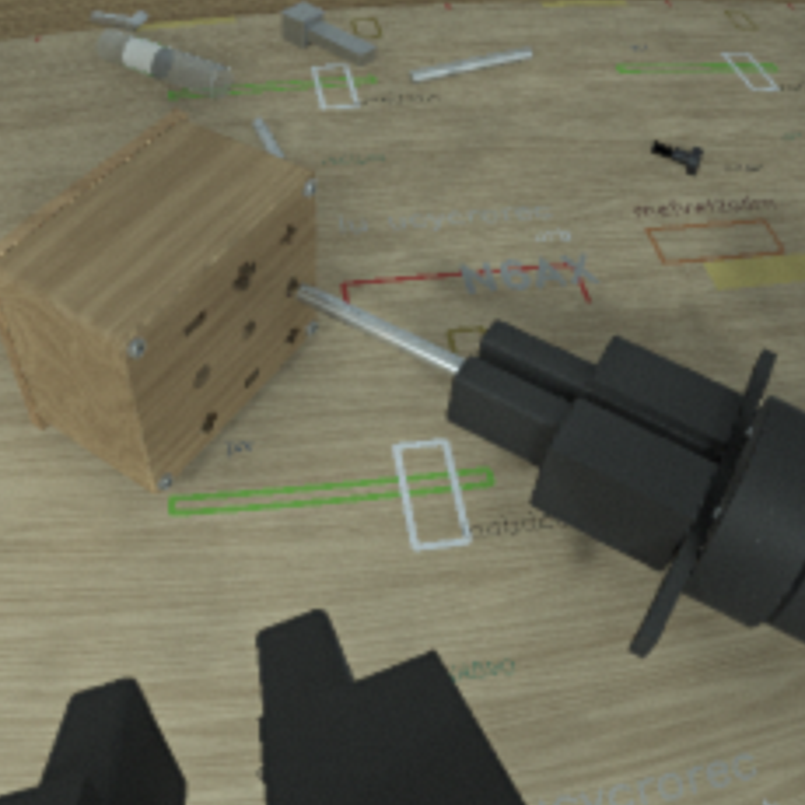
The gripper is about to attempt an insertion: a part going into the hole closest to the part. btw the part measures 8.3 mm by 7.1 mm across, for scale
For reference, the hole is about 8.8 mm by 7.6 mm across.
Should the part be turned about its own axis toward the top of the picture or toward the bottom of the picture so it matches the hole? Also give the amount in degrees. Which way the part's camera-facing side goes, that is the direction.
Unclear from this view: somewhere between 39 degrees up and 32 degrees down. I'd look again from closer, or from another side.
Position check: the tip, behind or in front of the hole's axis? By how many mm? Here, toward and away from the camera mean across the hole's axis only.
Can't tell exactly from this view: somewhere between 6.0 mm in front and 7.0 mm behind. I'd look again from closer, or from another side.
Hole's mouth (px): [291, 287]
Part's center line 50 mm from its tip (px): [420, 350]
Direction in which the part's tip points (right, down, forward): [-0.78, -0.39, 0.49]
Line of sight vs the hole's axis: 65 degrees
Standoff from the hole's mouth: 4.3 mm
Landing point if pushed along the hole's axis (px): [291, 287]
